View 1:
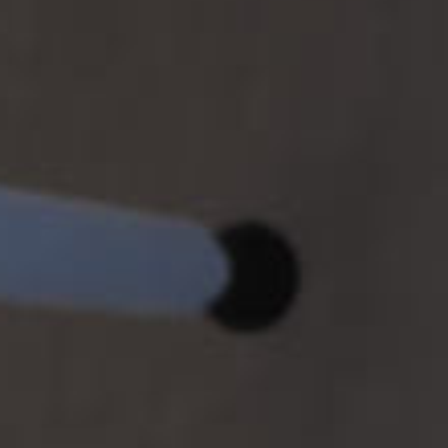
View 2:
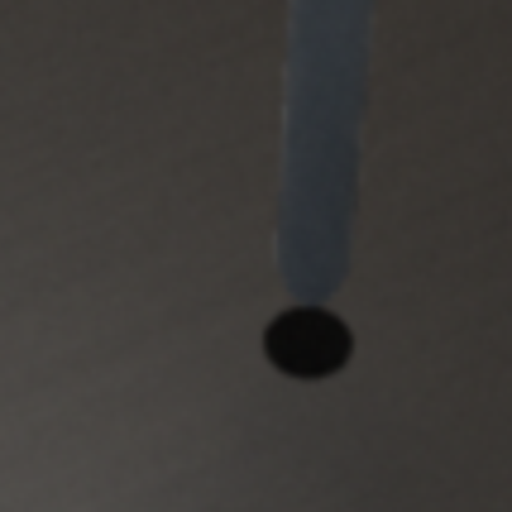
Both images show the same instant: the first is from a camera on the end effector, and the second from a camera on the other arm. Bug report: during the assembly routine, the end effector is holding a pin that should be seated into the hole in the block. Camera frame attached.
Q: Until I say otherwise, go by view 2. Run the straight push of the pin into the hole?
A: Yes. It's lined up and straight, so guide it straight in.
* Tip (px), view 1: (198, 271)
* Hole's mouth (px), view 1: (246, 277)
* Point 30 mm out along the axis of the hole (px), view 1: (52, 252)
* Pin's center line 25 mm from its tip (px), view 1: (26, 248)
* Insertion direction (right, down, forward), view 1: [0.52, 0.03, 0.85]
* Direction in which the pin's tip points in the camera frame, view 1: [0.52, 0.03, 0.85]
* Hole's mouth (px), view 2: (308, 342)
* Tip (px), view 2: (312, 285)
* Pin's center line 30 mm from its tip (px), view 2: (329, 53)
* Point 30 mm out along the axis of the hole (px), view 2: (324, 122)
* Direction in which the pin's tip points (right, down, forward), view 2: [0.02, 0.57, 0.82]
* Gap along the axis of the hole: 8 mm
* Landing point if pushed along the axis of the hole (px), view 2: (308, 342)
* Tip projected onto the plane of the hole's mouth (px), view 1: (246, 277)
